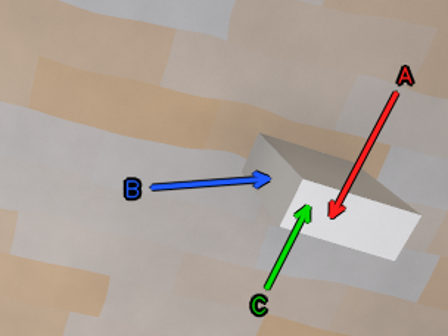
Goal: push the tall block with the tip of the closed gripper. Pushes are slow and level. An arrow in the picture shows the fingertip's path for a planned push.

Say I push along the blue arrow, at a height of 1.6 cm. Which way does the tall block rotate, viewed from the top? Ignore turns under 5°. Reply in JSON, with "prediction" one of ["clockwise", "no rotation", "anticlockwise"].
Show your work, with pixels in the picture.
The push goes from [152, 187] to [267, 178].
In the picture, it goes mostly right.
The center of mass is at [320, 191]. Projected to the push's height, it's at [306, 176].
The push's line passes through the center of mass.
Pushing right, through the center of mass, slides it with almost no turn.
Answer: {"prediction": "no rotation"}
